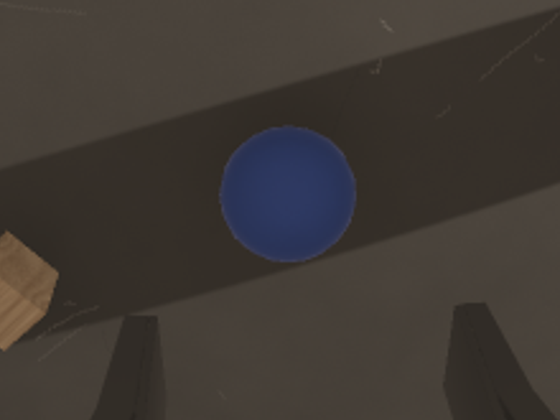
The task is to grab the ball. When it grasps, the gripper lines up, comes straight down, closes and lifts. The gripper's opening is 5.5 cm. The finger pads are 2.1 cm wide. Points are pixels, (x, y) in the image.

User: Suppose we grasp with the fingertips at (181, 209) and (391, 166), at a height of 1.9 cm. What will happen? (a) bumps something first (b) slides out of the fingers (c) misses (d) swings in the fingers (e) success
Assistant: e
